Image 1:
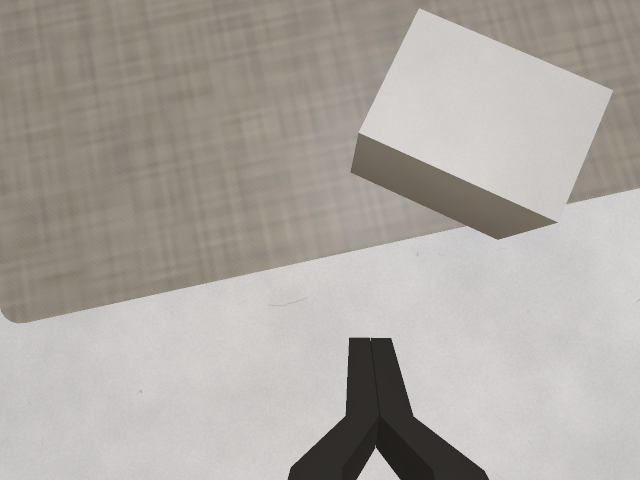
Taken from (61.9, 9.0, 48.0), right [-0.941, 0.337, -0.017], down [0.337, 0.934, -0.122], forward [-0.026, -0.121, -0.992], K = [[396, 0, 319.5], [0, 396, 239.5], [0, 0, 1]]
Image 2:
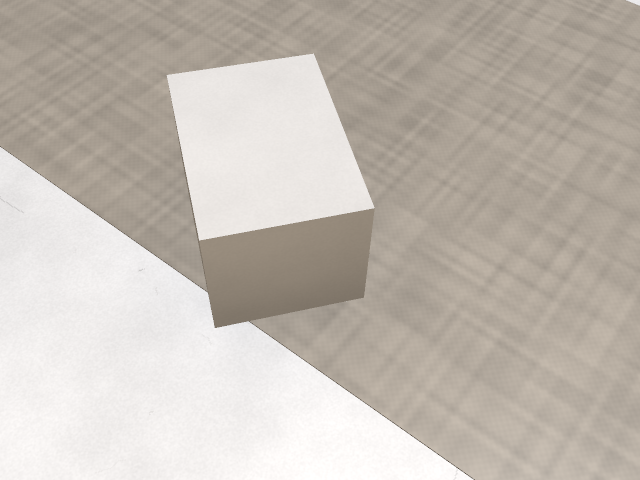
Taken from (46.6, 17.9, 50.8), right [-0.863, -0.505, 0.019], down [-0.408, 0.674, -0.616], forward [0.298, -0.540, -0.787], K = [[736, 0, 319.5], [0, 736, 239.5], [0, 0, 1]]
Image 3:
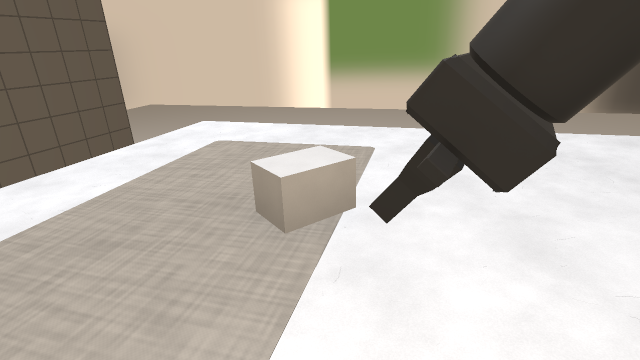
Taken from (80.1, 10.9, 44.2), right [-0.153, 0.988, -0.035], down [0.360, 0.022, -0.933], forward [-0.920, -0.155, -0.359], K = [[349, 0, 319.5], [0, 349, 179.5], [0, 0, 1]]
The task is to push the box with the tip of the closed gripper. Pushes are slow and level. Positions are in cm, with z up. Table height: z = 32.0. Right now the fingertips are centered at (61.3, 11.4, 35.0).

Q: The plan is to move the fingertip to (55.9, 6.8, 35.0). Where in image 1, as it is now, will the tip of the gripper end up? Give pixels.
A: (472, 164)

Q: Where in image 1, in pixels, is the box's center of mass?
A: (462, 137)

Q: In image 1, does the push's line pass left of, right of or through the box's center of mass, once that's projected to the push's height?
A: Right of it

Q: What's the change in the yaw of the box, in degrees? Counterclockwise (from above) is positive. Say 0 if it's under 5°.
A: 16

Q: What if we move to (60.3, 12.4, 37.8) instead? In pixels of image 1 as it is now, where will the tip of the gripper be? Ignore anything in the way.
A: (434, 398)
